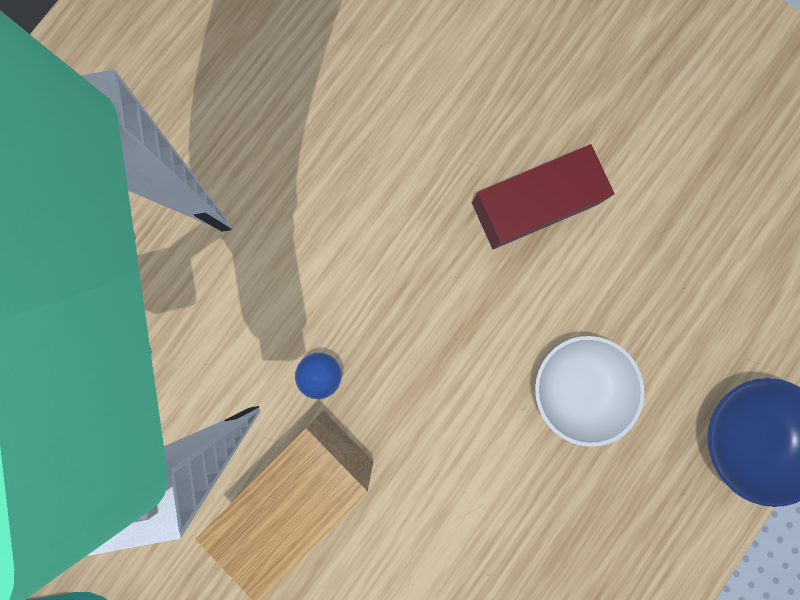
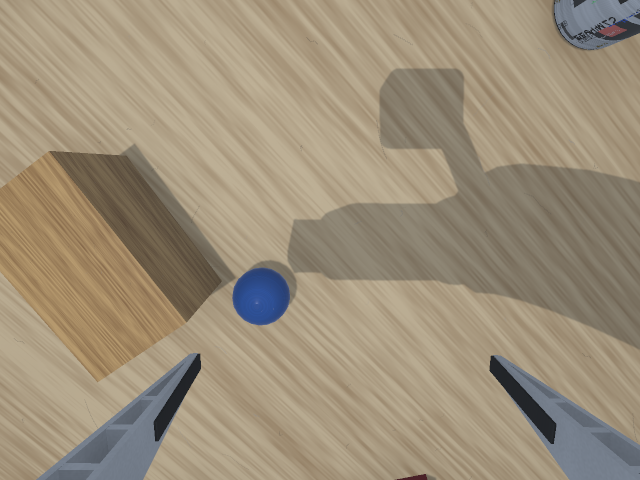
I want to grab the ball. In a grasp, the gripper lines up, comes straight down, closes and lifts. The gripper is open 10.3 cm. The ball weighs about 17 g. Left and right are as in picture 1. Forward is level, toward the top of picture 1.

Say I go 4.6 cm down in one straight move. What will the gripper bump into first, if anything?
Nothing
